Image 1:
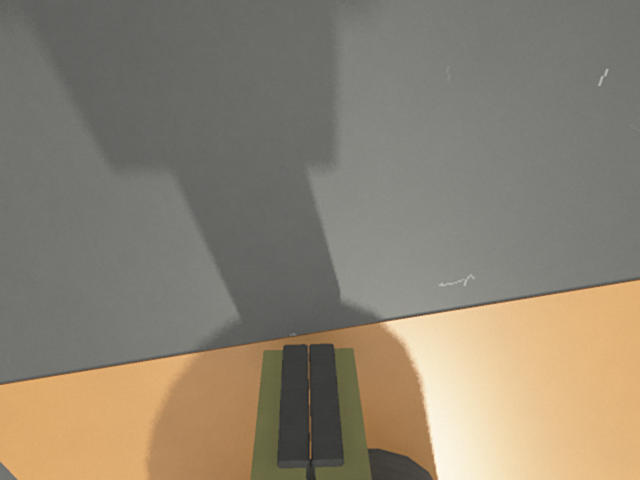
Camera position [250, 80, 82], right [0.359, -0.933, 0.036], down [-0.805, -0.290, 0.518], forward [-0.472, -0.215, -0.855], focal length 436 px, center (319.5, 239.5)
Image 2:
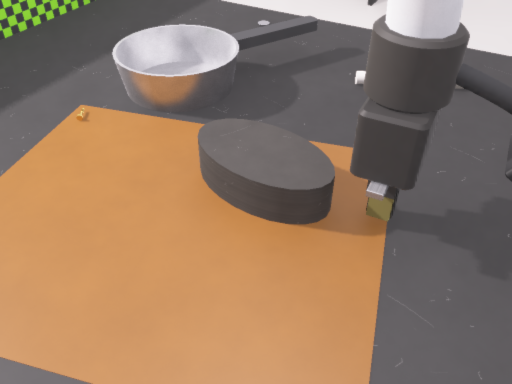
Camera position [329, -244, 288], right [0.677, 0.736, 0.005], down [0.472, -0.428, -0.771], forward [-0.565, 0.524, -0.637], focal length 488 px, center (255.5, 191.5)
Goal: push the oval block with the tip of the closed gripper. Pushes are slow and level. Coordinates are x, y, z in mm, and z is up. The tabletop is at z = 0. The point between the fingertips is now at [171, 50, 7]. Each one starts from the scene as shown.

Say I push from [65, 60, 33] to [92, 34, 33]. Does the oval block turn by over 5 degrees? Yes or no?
Yes

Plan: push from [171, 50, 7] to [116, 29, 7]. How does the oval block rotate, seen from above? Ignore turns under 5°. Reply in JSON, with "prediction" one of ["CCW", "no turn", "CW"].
{"prediction": "no turn"}

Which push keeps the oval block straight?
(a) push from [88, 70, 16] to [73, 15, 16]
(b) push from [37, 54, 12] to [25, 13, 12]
(a)

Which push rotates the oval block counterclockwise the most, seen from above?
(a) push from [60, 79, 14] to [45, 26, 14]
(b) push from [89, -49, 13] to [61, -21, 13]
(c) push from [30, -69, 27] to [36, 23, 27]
(a)
